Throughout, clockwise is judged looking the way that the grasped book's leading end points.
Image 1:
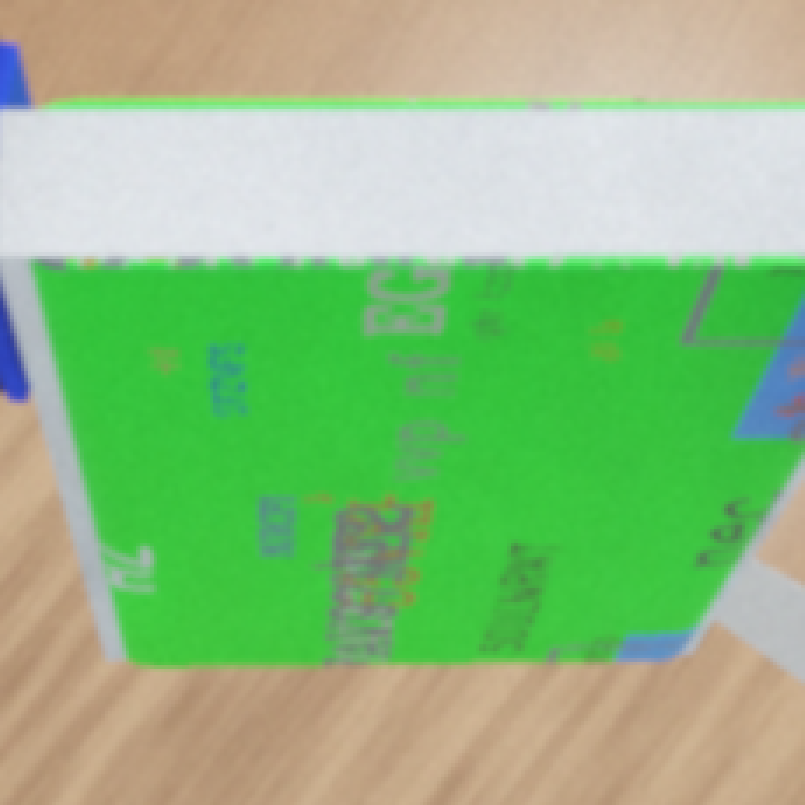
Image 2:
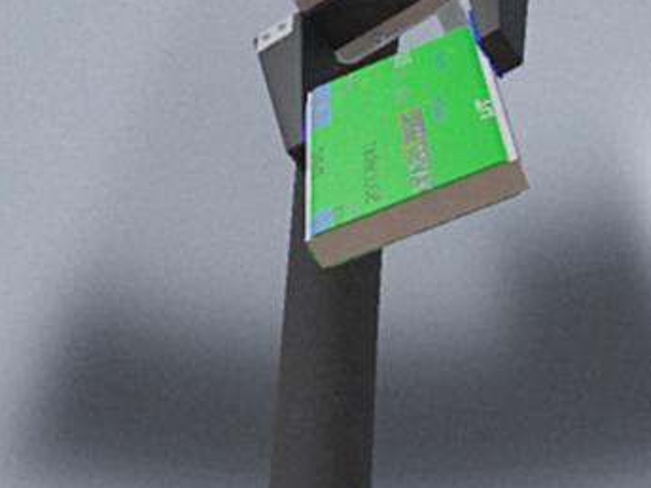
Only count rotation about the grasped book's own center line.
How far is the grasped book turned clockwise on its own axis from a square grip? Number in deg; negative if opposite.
-9.1
